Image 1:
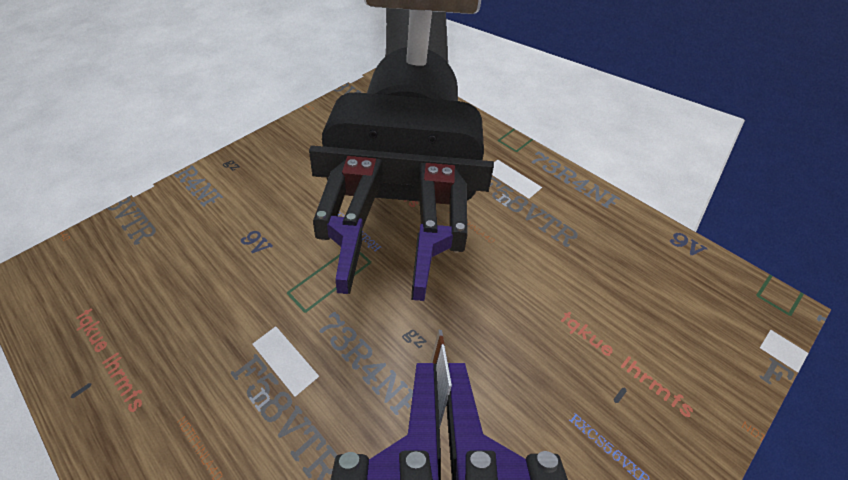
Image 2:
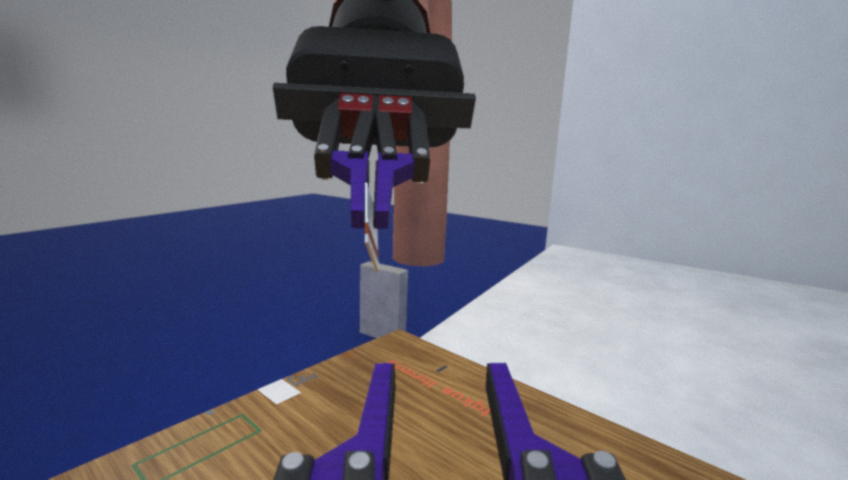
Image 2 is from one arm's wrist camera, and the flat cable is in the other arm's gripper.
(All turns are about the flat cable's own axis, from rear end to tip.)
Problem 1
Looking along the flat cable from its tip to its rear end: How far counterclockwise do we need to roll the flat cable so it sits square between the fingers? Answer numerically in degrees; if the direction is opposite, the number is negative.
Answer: -13
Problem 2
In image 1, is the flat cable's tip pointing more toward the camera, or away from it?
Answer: away
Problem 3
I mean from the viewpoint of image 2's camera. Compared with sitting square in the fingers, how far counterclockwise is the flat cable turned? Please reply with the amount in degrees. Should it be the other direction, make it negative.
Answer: 13
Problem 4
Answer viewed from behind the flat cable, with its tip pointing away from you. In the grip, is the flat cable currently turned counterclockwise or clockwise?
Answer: clockwise
